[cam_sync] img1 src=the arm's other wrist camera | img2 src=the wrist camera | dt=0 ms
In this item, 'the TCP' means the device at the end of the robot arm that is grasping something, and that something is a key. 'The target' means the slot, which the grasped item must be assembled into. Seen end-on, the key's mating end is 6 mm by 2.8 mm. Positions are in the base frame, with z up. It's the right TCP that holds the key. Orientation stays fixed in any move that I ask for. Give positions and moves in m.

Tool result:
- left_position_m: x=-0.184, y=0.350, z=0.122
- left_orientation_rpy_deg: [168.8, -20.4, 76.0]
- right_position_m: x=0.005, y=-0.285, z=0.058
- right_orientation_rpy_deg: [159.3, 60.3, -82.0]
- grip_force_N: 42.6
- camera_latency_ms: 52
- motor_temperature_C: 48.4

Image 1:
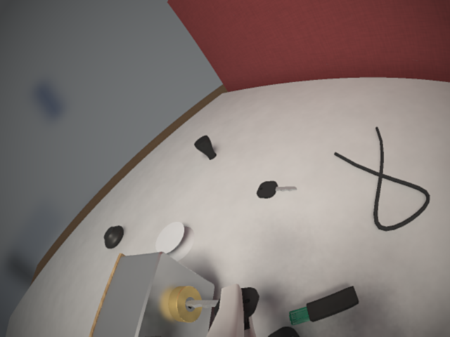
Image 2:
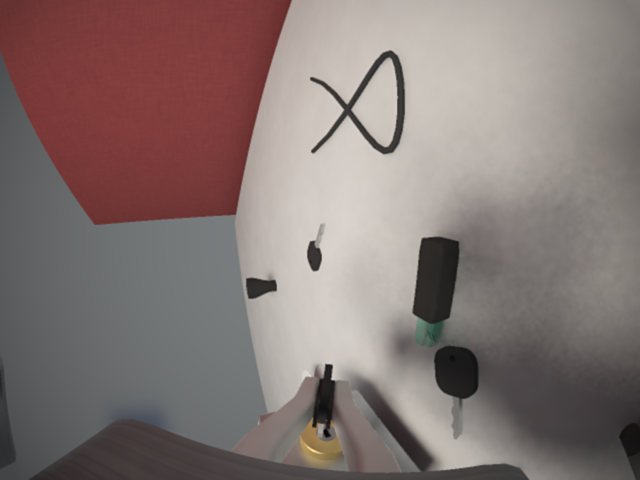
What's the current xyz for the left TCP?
x=-0.184, y=0.350, z=0.122
